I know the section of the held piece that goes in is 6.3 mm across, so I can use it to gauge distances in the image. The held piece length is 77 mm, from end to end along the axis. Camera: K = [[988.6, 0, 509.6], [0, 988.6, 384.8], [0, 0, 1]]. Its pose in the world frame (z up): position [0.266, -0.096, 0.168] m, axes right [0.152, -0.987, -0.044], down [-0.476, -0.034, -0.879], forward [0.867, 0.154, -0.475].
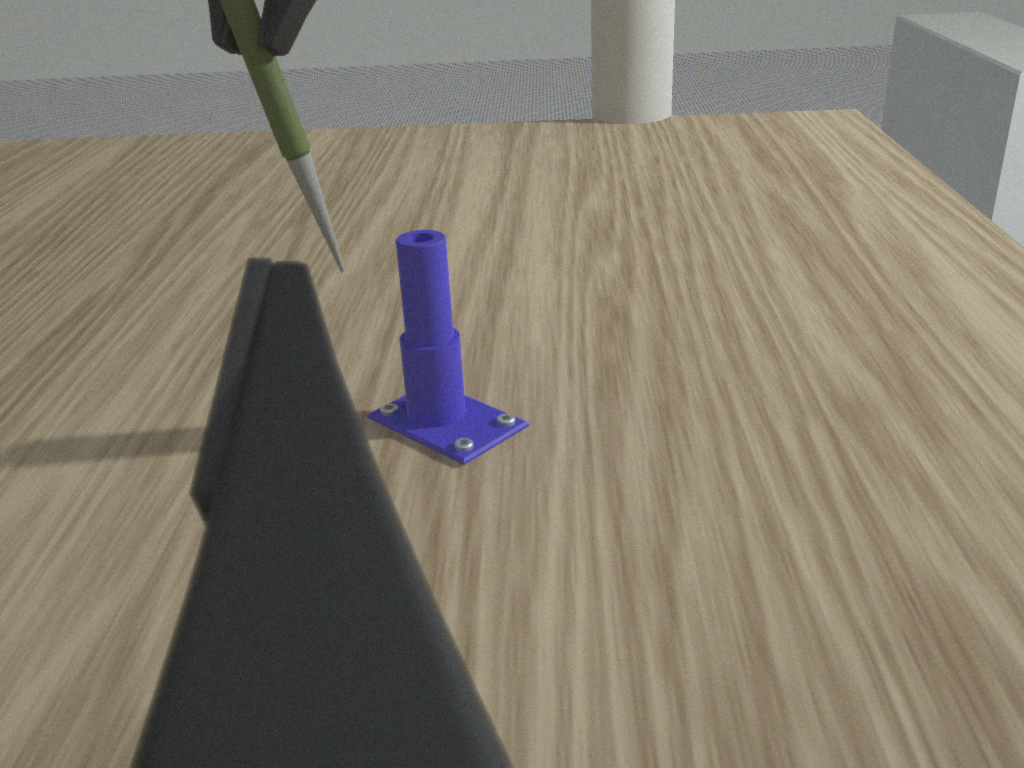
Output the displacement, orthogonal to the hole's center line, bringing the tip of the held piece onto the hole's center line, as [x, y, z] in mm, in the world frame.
[43.4, -10.5, 0.0]
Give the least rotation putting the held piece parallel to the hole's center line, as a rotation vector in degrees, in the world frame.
[13, 3, 0]
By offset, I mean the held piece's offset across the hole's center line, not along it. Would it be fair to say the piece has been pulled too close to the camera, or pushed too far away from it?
pulled
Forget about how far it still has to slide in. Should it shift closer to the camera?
No
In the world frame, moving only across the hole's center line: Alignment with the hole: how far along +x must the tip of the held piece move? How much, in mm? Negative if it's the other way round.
43.4
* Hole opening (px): (420, 237)
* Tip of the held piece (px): (343, 271)
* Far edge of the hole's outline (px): (419, 233)
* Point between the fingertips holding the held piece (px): (249, 50)
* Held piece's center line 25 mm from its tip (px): (309, 184)
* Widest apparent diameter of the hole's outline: 27 px
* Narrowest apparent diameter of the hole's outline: 9 px
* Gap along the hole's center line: 6.2 mm
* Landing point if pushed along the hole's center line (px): (345, 292)
